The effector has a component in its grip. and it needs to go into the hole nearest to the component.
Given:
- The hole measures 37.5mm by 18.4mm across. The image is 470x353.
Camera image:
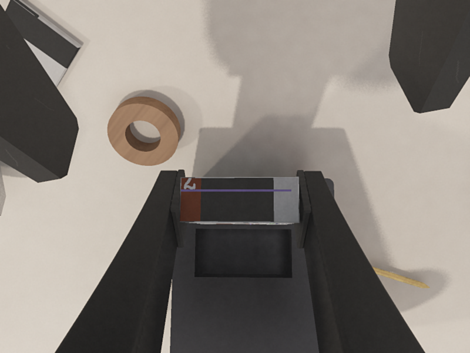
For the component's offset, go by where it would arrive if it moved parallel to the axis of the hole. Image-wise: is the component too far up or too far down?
Too far up
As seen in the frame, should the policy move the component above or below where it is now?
Below
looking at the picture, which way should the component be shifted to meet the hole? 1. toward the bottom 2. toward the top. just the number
1
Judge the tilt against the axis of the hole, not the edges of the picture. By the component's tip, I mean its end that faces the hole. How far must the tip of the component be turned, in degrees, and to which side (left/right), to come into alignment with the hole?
3 degrees, left
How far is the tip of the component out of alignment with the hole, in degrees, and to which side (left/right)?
3 degrees, right
